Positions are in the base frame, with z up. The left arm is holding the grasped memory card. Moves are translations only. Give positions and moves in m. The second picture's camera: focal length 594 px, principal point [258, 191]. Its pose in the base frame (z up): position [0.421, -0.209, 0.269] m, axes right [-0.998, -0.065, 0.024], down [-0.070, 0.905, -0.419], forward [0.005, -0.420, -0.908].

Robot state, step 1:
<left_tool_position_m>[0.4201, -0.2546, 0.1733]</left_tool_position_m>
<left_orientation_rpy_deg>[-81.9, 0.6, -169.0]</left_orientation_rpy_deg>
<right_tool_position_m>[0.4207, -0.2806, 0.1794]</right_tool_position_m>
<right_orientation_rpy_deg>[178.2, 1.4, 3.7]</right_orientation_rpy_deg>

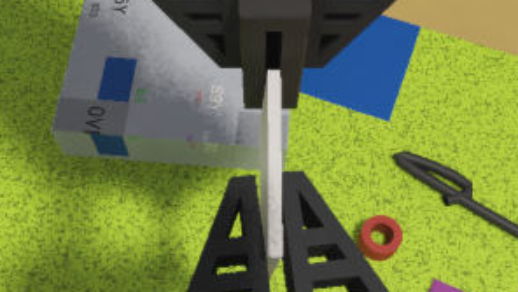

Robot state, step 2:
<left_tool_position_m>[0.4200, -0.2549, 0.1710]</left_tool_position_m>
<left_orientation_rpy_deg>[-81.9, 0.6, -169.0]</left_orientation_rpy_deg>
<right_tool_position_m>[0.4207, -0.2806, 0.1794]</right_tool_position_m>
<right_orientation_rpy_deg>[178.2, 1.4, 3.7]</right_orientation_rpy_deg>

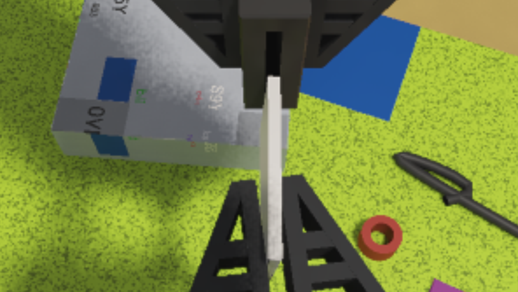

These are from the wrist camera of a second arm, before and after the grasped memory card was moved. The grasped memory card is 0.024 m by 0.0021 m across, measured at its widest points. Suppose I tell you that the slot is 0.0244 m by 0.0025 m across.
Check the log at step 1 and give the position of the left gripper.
[0.4201, -0.2546, 0.1733]
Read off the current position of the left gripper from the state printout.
[0.4200, -0.2549, 0.1710]
